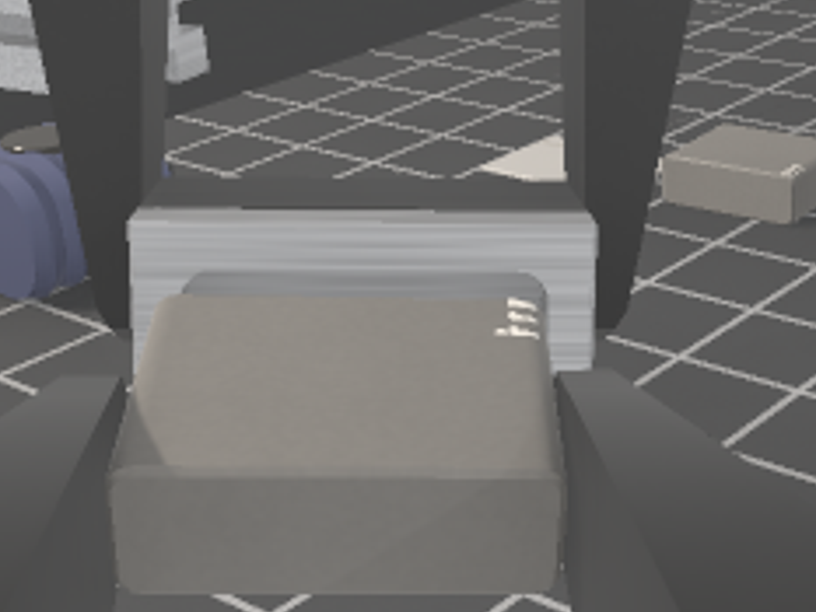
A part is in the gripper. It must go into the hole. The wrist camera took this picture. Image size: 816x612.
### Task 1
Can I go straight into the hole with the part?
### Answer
Not yet. Tilt the part's back end 2° right and 16° up in the image, pivoting on its leading end. Shift the part 1.0 mm right and 2.1 mm down in the image. Then push it straight in.
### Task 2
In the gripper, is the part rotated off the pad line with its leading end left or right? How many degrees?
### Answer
right, 3°
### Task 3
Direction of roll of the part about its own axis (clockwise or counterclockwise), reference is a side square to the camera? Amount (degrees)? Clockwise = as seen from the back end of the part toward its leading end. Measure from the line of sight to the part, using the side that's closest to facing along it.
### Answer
counterclockwise, 4°
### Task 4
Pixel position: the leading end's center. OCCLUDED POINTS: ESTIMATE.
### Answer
[352, 352]
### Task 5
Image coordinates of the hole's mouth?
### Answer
[366, 338]
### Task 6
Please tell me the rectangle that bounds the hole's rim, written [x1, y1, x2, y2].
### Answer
[180, 270, 548, 404]
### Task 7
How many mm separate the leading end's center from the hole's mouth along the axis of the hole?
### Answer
Hard to tell from nearly end-on: probably 6 to 20 mm. A side view would settle it.
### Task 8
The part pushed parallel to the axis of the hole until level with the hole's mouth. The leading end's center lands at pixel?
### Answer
[353, 313]
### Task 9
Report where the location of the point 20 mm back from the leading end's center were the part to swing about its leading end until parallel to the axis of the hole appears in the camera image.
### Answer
[348, 436]
